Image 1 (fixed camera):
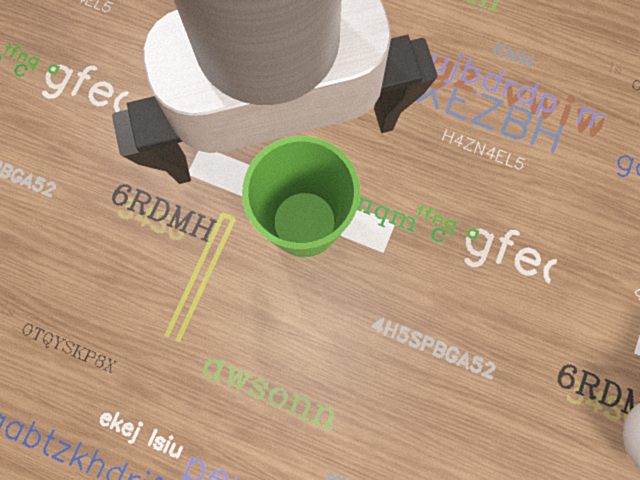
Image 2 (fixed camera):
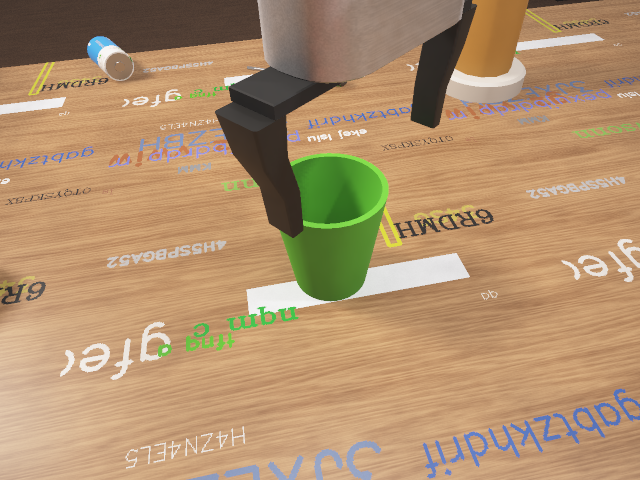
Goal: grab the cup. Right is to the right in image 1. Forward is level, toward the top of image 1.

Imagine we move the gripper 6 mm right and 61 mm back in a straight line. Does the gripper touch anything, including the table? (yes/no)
no
